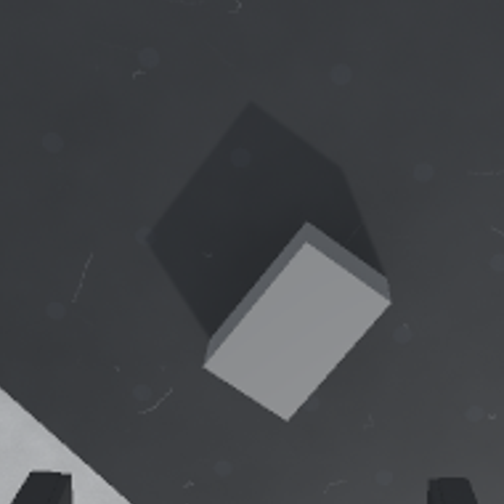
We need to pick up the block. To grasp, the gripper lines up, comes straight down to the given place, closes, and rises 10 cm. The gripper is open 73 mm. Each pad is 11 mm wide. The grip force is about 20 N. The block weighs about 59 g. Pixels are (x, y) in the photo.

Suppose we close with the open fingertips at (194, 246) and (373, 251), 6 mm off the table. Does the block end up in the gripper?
No.
